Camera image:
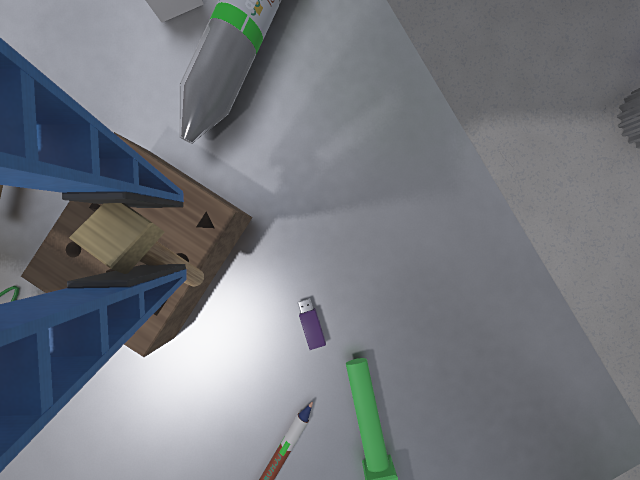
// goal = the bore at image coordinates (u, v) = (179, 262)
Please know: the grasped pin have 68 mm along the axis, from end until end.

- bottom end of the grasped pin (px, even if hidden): [195, 278]
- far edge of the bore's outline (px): [170, 263]
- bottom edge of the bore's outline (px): [181, 271]
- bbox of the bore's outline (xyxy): [170, 252, 189, 271]
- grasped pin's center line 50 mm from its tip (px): [143, 248]
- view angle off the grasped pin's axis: 24 deg
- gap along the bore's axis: 3.5 mm
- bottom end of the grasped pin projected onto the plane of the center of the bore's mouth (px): [198, 277]
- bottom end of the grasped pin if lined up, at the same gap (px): [176, 262]
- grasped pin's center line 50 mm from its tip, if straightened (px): [131, 294]

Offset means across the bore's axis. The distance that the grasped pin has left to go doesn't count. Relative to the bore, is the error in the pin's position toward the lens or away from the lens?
Toward the lens

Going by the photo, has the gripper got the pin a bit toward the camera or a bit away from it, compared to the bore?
A bit toward the camera, 8.2 mm.

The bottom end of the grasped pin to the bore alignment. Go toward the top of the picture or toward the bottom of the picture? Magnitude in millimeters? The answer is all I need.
up, 9.4 mm

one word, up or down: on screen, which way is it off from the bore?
down

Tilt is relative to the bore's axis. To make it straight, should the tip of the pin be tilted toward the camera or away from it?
The tip should be tilted 6° toward the camera.

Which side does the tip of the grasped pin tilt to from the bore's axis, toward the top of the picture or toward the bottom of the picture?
down
